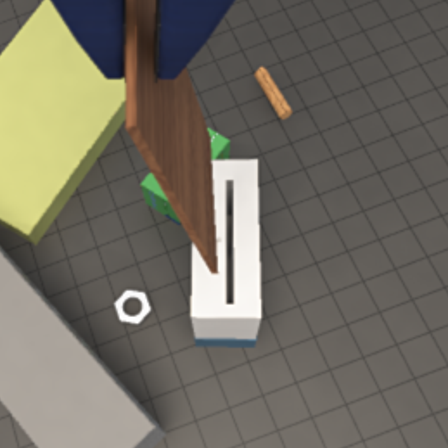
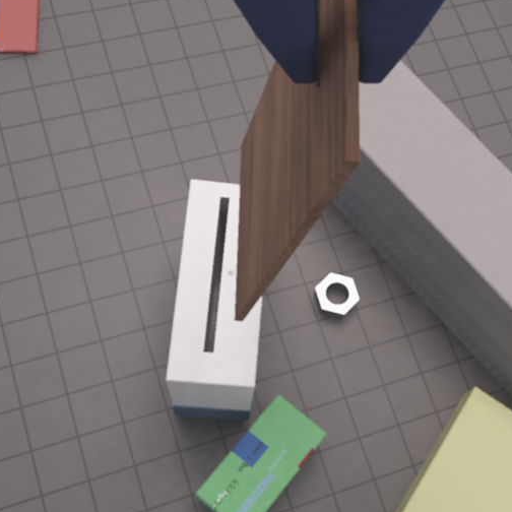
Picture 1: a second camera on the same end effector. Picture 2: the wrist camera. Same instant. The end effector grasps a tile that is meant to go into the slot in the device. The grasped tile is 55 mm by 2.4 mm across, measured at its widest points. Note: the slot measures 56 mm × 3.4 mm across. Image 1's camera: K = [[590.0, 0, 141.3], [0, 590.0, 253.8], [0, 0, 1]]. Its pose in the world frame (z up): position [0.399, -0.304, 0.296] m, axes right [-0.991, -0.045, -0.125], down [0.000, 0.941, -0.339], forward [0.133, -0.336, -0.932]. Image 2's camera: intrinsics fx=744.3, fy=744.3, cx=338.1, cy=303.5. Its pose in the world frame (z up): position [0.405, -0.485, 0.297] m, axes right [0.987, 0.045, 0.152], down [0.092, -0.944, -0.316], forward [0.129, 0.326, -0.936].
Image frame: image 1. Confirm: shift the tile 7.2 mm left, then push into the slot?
Not yet. That move goes the wrong way. Tilt the tile's top 10° right, pivoting on its tip. Twist it 3° clockwise, as seen from its top. Shift the tile 7.2 mm right. Then slide it straight in.
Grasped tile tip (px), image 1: (211, 203)
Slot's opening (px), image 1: (229, 239)
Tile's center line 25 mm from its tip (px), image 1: (197, 171)
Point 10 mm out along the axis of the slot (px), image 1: (230, 230)
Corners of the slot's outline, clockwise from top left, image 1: (225, 180), (233, 179), (234, 304), (225, 304)
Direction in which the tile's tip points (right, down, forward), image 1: [0.29, 0.34, 0.90]
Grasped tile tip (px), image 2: (241, 230)
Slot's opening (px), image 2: (217, 271)
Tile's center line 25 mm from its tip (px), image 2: (260, 194)
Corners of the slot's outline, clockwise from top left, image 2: (220, 196), (229, 197), (213, 353), (203, 352)
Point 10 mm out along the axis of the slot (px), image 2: (217, 260)
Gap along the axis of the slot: 36.3 mm
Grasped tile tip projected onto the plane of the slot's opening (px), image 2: (238, 274)
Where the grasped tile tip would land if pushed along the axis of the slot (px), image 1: (212, 239)
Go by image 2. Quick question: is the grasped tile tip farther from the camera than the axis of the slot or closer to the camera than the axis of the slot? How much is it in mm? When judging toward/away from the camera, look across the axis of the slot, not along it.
0.7 mm closer
